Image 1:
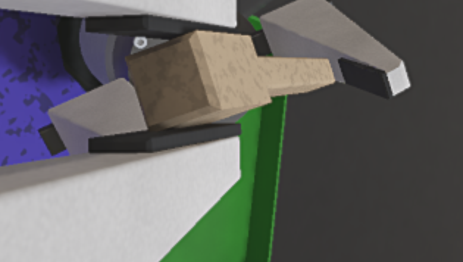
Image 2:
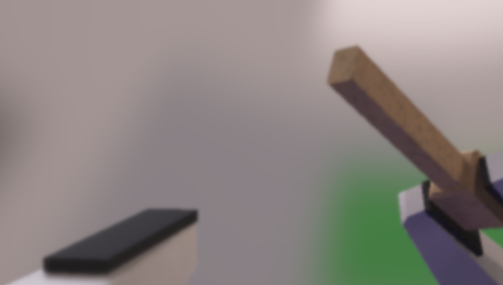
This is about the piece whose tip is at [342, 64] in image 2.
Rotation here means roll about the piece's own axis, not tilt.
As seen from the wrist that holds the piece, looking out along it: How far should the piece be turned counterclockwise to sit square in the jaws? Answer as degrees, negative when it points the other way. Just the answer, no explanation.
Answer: -16.9
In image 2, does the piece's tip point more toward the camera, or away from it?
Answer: Toward
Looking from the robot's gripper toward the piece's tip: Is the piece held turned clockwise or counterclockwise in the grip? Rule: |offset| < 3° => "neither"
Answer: Counterclockwise
